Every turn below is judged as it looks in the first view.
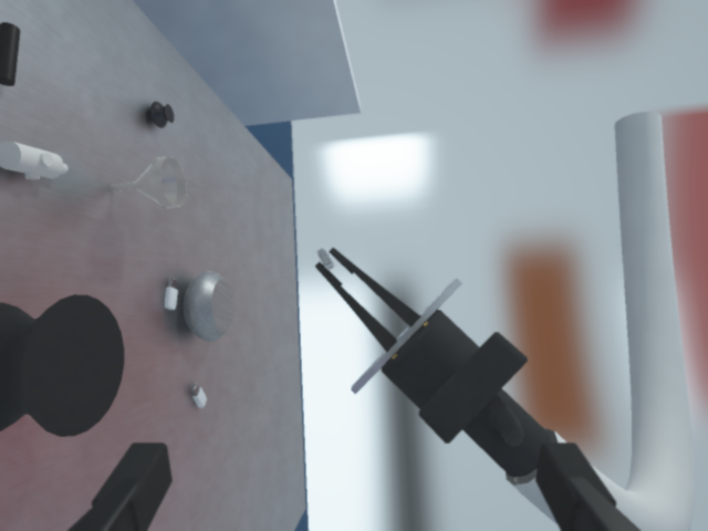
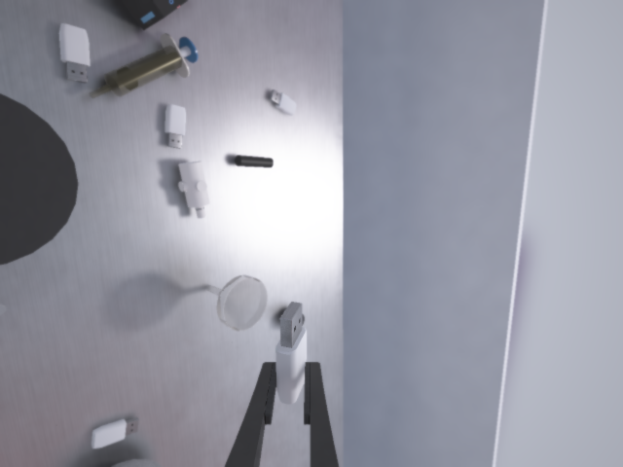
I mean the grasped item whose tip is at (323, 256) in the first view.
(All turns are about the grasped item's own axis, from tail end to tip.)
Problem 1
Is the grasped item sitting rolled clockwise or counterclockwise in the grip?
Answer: Clockwise
